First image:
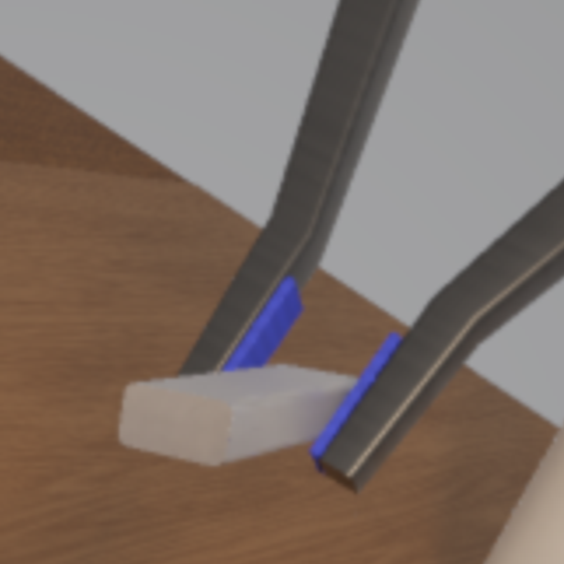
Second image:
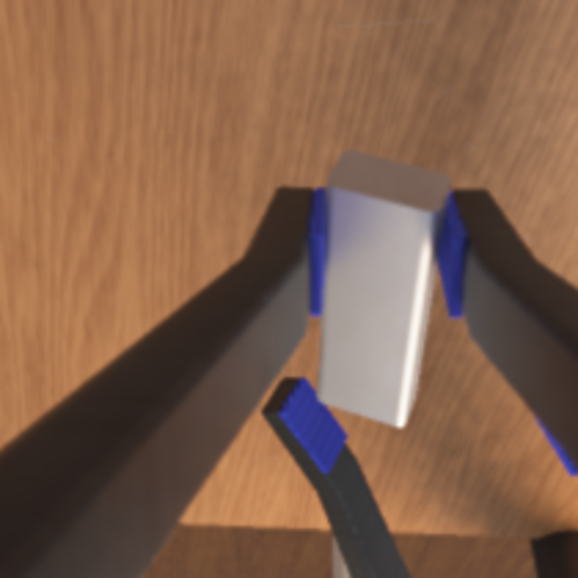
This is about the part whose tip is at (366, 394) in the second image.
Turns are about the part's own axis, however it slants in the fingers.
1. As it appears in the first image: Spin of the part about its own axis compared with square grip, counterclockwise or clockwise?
Counterclockwise
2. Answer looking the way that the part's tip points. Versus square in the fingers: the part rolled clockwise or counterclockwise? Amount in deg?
Clockwise, 18.3 degrees
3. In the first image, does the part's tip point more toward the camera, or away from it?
Toward
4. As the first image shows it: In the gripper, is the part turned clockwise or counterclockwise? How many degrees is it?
Counterclockwise, 18.3 degrees
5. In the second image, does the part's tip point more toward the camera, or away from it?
Away
